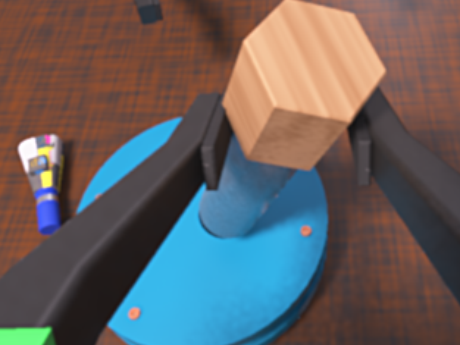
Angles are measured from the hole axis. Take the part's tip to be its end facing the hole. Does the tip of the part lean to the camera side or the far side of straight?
It leans to the far side, by 16°.

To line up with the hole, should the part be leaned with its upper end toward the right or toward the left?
Its upper end should be leaned toward the left.

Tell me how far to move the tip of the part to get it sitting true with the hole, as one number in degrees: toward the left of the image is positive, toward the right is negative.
-13°

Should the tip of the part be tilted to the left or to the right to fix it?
The tip should be tilted to the right.

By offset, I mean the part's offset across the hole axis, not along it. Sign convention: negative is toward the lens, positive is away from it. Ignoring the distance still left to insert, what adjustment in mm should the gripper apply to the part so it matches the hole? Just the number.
6.2
